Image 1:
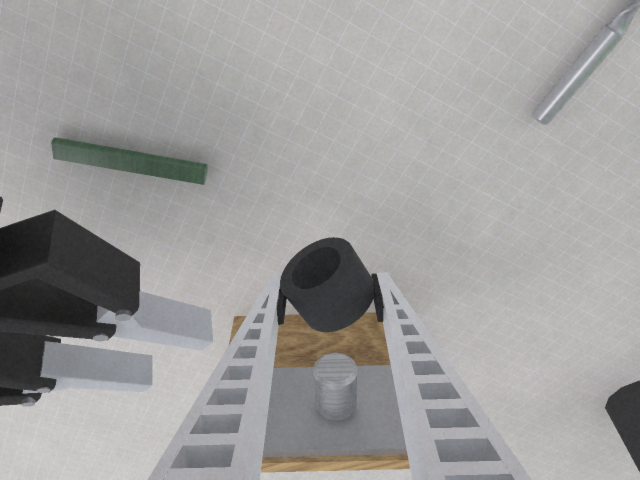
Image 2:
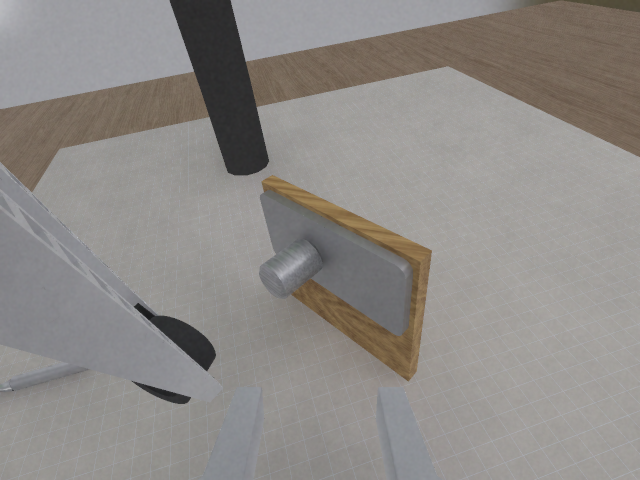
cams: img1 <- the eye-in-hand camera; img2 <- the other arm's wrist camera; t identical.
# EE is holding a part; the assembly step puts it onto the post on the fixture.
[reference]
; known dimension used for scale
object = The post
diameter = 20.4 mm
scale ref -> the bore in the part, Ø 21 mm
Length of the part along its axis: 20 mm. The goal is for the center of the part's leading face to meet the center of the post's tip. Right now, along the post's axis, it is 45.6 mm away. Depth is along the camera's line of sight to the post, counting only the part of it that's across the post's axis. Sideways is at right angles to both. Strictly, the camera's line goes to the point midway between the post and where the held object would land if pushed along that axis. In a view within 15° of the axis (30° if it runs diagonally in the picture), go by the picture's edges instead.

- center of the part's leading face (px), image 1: [339, 299]
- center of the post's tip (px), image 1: [335, 367]
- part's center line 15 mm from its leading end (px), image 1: [321, 275]
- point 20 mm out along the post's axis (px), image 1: [334, 337]
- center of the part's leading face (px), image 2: [182, 339]
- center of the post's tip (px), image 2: [269, 284]
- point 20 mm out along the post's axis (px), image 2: [236, 309]
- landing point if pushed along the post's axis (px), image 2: [265, 277]
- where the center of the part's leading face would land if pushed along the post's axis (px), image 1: [340, 372]
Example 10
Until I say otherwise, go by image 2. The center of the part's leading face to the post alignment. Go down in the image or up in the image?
down
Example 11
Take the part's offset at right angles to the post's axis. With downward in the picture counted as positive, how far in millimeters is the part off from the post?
-3.8 mm
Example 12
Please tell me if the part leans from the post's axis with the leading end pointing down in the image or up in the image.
up
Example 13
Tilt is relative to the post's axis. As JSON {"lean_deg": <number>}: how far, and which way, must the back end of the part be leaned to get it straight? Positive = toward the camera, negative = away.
{"lean_deg": -19}
